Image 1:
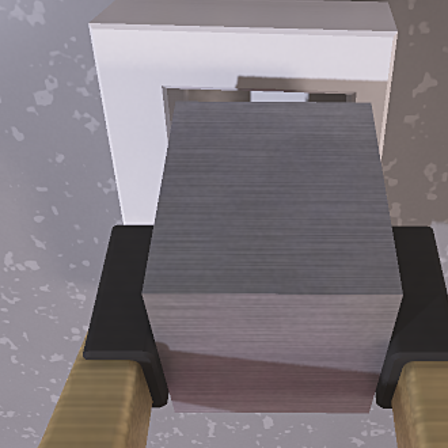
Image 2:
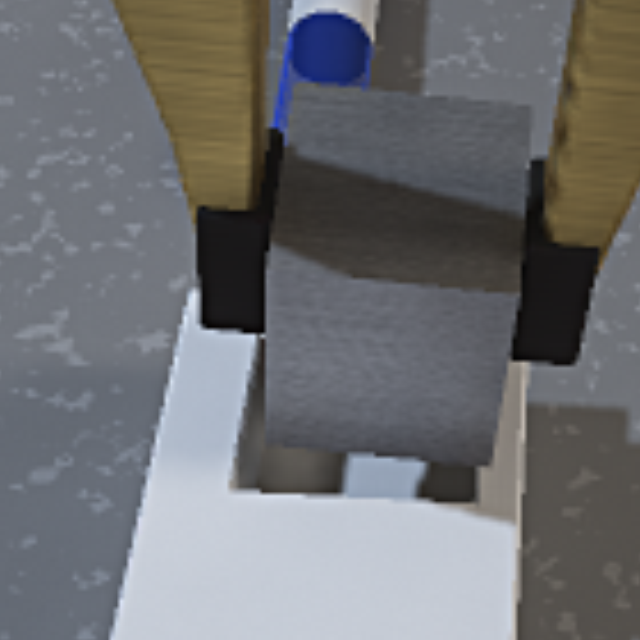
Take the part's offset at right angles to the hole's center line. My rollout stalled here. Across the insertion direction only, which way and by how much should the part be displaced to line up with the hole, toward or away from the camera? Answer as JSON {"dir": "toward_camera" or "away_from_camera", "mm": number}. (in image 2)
{"dir": "toward_camera", "mm": 3}
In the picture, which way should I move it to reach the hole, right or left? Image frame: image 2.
left
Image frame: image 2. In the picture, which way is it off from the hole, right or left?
right
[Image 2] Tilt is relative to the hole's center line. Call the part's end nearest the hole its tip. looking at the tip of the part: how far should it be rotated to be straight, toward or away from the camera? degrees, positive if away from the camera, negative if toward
-14°
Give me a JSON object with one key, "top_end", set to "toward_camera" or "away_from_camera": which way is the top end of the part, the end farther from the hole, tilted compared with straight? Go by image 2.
{"top_end": "toward_camera"}
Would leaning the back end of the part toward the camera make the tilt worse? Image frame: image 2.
Yes
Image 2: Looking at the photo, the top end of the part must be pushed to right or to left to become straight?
left
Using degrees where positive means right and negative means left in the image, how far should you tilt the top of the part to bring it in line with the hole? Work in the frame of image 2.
-3°
